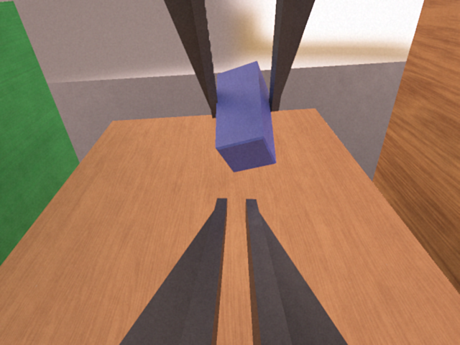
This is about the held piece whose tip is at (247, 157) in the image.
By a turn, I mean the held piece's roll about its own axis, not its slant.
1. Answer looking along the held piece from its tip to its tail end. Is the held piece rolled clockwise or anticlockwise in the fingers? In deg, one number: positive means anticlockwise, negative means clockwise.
18
